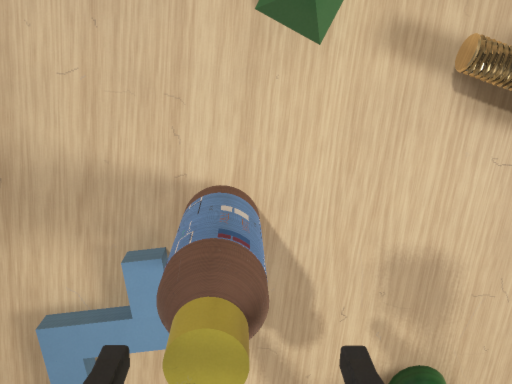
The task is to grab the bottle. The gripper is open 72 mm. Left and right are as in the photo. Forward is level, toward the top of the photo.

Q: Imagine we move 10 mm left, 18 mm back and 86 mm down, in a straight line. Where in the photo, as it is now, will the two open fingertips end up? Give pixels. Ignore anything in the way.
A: (150, 284) and (286, 285)

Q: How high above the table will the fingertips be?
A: 37 mm

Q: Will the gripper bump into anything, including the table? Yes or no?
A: No

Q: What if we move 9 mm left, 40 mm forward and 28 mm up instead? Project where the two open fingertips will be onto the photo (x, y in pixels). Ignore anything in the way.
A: (56, 291) and (333, 293)

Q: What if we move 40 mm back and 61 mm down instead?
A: (164, 348) and (310, 348)

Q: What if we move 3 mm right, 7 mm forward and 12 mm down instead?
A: (144, 318) and (342, 319)

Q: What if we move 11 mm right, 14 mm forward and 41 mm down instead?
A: (175, 265) and (347, 266)

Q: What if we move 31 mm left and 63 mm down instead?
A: (93, 273) and (248, 274)

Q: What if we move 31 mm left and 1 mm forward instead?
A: (38, 355) and (251, 355)

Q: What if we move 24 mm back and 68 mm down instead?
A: (164, 311) and (309, 312)
